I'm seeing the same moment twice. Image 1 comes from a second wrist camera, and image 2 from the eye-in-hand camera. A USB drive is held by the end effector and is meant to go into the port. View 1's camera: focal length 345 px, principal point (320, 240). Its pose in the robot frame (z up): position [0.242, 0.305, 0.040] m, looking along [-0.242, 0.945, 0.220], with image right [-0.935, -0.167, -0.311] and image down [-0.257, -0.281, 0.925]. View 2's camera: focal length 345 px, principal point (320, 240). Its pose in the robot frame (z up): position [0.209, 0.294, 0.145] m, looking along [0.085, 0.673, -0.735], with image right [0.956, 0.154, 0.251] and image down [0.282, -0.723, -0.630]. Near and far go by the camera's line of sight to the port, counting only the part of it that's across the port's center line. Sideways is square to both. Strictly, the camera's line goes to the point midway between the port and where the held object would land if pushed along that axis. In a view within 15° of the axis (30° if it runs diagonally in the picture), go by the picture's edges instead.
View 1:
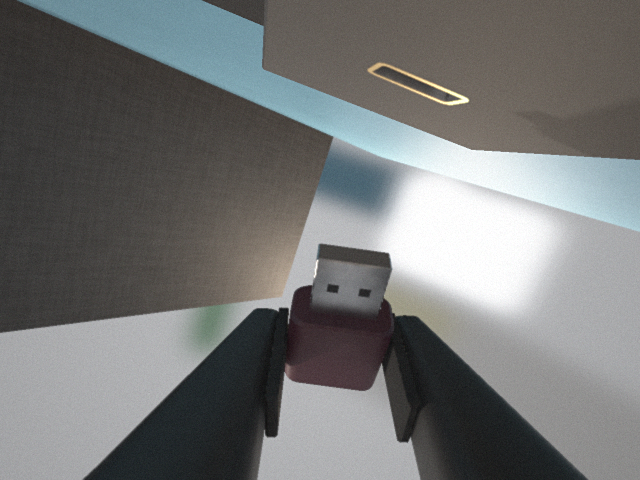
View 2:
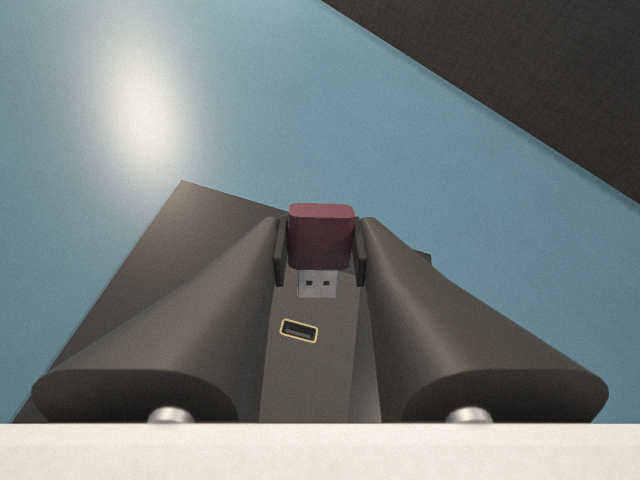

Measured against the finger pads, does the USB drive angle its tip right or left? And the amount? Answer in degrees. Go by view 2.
left, 3 deg
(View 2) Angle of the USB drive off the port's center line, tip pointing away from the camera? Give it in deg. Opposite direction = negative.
-17
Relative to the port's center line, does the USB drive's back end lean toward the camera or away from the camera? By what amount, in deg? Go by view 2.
away, 17 deg
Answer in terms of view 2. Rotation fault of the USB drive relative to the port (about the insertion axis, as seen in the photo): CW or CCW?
CCW
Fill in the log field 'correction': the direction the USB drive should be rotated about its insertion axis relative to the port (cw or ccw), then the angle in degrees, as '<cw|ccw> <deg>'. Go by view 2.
cw 9
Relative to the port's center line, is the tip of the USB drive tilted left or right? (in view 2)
right
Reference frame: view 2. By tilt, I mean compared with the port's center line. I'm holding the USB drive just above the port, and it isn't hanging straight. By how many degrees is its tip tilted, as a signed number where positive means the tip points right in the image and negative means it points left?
17°
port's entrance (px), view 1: (417, 85)
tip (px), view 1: (354, 255)
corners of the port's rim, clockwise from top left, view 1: (371, 71), (383, 64), (465, 99), (445, 102)
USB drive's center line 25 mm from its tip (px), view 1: (332, 352)
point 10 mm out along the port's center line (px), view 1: (392, 153)
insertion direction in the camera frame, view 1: [0.31, -0.92, -0.22]
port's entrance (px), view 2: (299, 330)
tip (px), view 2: (316, 293)
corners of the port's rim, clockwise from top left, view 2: (284, 320), (316, 328), (314, 341), (281, 332)
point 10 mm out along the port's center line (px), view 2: (304, 318)
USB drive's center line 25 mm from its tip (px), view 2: (320, 223)
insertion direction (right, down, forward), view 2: [-0.25, 0.63, 0.73]
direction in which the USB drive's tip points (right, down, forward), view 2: [-0.06, 0.88, 0.47]
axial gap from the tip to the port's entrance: 0.0267 m
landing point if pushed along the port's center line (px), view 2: (299, 330)
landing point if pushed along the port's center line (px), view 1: (416, 85)
